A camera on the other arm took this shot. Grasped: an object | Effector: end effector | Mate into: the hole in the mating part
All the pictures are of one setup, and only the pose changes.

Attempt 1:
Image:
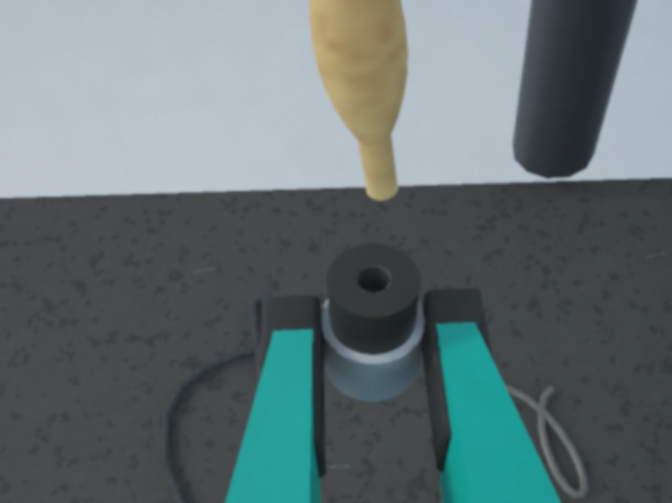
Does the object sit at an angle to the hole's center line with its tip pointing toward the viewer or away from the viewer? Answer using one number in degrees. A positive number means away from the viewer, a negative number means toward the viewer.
-1
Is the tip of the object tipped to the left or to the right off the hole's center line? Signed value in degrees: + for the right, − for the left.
8
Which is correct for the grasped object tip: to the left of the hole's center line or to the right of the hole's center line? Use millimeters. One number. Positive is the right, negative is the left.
1.0
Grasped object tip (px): [382, 189]
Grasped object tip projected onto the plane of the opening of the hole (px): [380, 257]
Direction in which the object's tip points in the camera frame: [0.15, 0.55, 0.82]

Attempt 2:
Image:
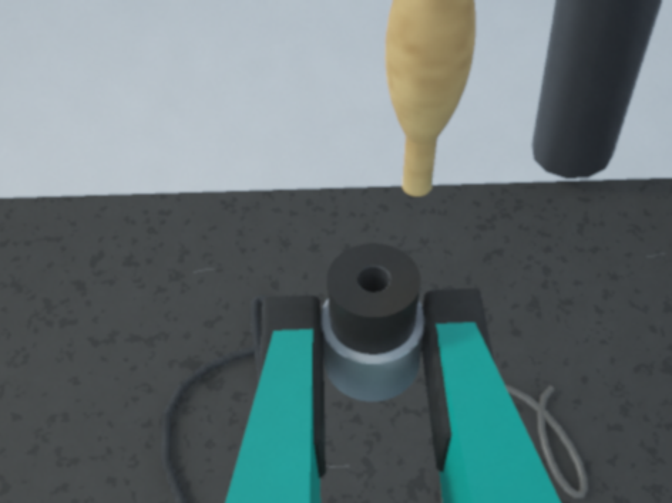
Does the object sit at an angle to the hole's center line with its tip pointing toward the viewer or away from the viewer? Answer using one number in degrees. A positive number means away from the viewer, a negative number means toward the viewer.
0
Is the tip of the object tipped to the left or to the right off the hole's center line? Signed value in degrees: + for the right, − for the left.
0
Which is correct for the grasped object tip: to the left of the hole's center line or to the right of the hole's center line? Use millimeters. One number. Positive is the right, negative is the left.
5.7
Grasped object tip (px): [417, 185]
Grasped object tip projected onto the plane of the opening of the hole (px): [412, 238]
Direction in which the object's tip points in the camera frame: [0.01, 0.55, 0.84]

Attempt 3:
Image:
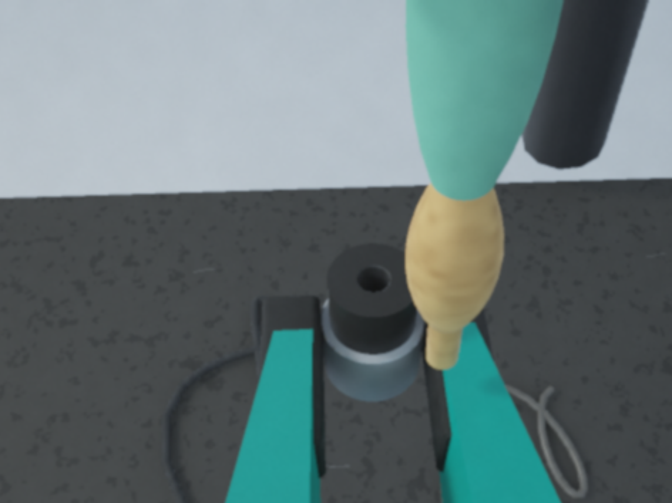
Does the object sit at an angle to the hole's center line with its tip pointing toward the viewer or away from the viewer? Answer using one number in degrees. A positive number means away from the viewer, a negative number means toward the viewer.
1
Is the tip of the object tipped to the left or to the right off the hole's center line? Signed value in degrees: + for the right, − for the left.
2
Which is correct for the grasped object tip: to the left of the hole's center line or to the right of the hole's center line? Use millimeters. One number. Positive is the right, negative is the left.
10.9
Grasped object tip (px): [441, 356]
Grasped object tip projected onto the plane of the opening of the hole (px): [440, 362]
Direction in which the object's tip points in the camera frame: [0.05, 0.53, 0.85]

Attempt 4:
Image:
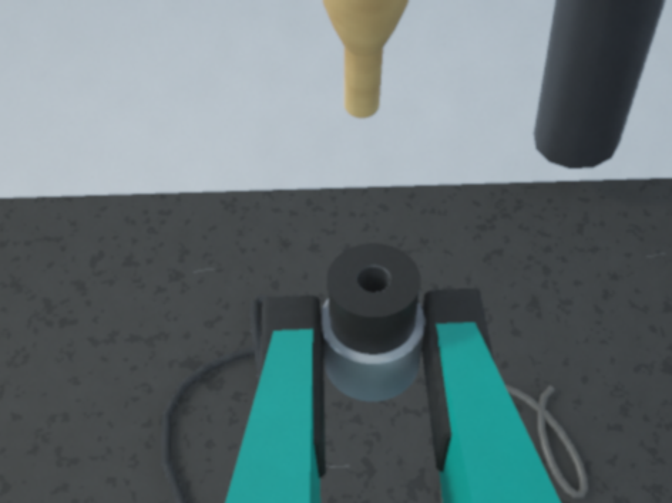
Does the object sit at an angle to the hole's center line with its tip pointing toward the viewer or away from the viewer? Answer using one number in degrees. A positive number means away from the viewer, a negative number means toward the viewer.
9
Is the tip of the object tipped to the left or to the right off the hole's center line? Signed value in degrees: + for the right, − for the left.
-2
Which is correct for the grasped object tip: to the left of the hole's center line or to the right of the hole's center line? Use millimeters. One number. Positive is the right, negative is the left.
-1.8
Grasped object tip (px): [361, 105]
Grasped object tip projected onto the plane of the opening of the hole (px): [362, 255]
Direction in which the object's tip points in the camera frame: [-0.02, 0.40, 0.92]

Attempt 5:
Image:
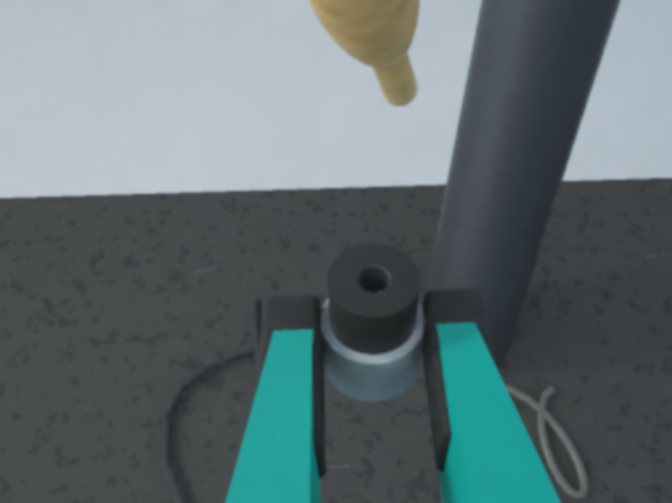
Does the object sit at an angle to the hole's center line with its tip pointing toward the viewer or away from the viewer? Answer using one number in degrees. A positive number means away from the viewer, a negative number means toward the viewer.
27
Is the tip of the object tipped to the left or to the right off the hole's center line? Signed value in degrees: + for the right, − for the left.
12
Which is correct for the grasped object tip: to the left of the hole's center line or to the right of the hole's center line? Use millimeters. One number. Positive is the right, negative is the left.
2.8
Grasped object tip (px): [400, 90]
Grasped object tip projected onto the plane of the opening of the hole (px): [393, 235]
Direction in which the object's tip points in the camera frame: [0.23, 0.11, 0.97]

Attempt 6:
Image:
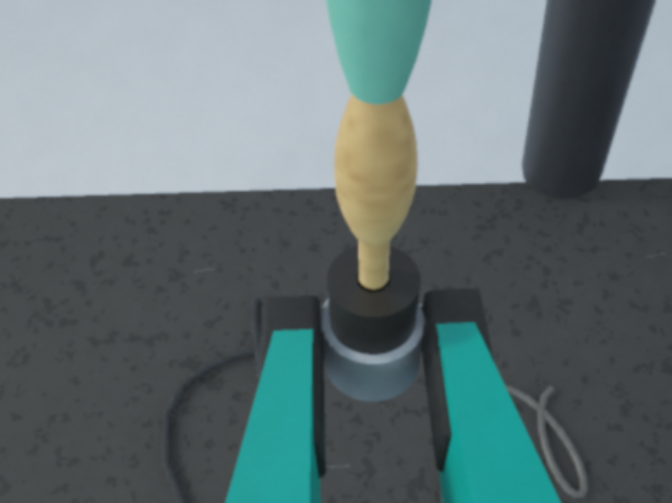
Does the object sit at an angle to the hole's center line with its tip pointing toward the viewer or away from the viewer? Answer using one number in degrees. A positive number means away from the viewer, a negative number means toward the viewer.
0
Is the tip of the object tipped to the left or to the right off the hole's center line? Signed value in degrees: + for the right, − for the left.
0
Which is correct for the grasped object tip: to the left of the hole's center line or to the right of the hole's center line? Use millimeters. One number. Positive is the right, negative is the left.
0.0
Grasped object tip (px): [373, 278]
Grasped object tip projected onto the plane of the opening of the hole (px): [373, 278]
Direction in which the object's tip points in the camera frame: [0.01, 0.55, 0.84]

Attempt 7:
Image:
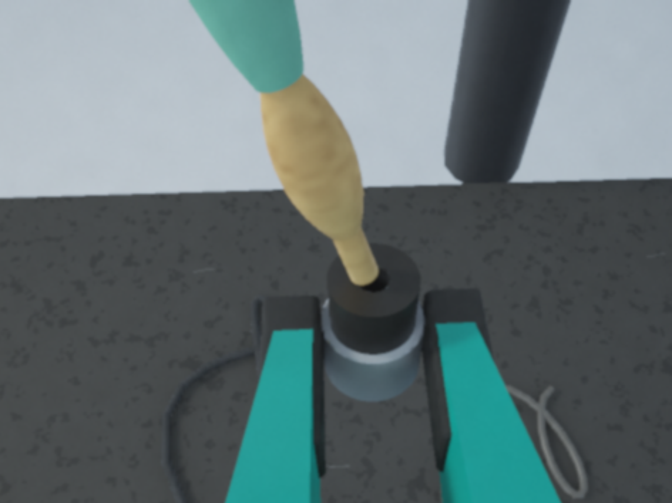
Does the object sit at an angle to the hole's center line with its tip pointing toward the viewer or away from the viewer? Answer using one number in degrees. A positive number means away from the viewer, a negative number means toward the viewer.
-5
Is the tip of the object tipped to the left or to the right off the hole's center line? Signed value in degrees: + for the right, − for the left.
17
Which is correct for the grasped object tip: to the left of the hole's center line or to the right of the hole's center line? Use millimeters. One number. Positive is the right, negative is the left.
-1.4
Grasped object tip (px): [364, 274]
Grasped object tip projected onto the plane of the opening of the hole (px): [364, 277]
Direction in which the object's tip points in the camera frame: [0.30, 0.59, 0.75]

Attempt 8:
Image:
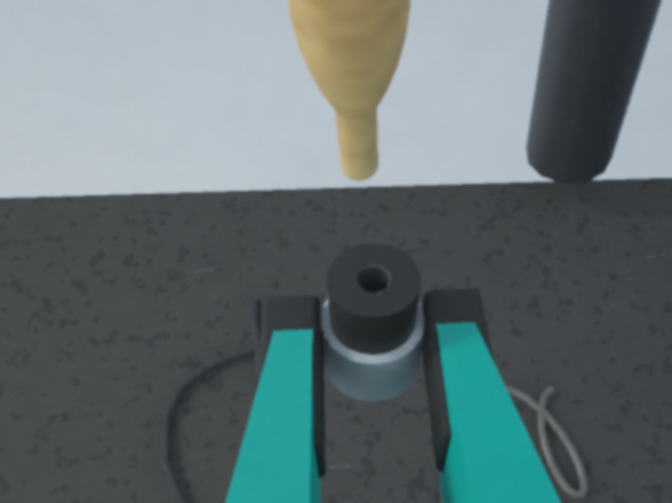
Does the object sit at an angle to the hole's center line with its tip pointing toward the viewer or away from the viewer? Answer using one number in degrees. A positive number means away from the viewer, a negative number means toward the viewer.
7
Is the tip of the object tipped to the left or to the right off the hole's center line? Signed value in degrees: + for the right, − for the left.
2
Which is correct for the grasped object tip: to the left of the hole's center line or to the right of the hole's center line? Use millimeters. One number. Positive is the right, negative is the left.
-1.9
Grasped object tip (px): [359, 166]
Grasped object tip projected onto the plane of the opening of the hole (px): [360, 306]
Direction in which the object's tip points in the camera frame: [0.04, 0.44, 0.90]
